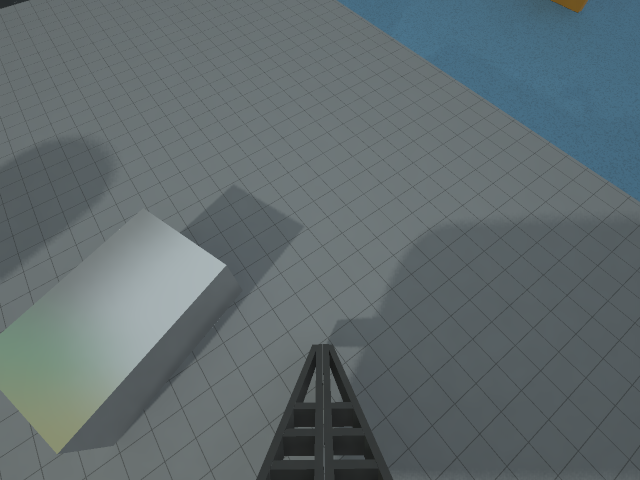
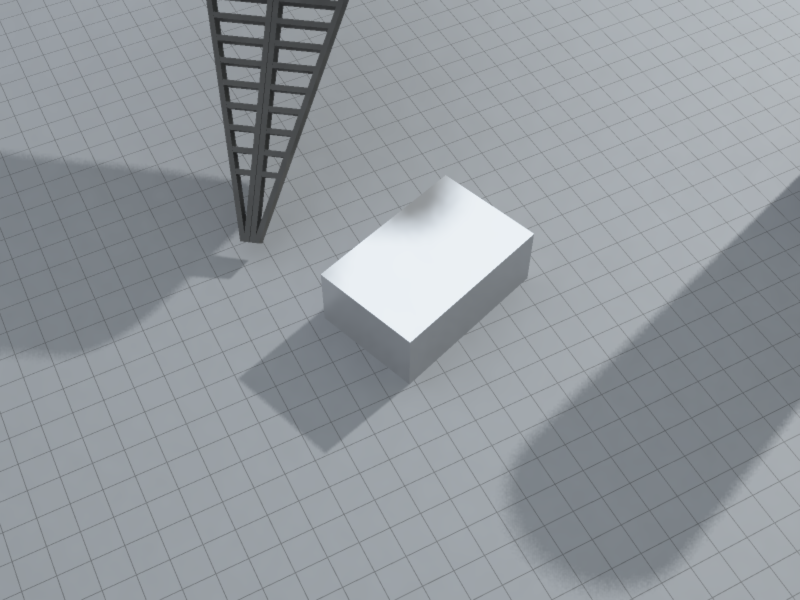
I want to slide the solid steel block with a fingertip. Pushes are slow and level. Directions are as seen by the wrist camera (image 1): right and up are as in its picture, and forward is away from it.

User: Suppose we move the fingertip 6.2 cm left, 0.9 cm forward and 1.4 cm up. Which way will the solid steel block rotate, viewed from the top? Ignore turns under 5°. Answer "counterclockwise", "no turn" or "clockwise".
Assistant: counterclockwise
